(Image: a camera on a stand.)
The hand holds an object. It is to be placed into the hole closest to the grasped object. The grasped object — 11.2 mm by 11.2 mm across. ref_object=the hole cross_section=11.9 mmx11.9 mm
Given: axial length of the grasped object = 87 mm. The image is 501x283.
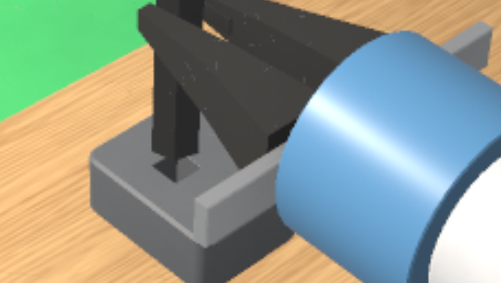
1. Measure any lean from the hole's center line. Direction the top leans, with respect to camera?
Away from the camera.

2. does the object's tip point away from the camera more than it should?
no
